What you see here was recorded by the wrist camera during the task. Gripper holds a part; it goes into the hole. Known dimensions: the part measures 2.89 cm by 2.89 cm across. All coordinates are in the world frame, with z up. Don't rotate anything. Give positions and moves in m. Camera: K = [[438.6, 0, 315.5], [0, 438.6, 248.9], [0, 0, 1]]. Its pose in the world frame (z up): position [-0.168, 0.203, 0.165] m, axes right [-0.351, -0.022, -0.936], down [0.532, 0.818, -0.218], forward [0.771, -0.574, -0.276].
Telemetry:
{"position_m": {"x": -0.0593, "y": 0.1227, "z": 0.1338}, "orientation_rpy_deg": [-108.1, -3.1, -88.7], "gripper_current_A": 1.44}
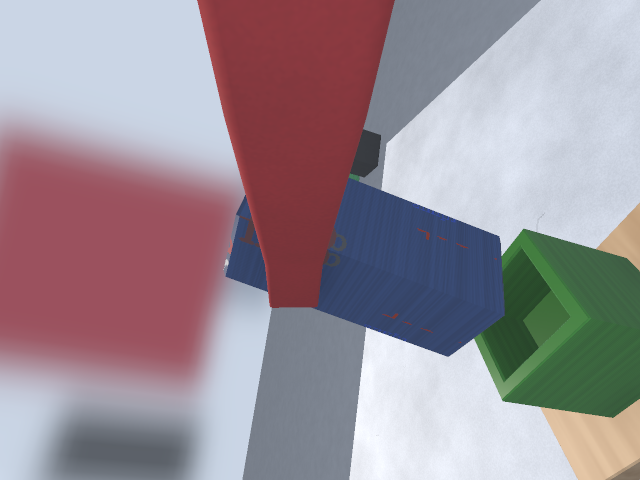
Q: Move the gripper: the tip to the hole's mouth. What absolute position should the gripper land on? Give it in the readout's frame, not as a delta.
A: {"x": -0.0604, "y": 0.1255, "z": 0.1219}
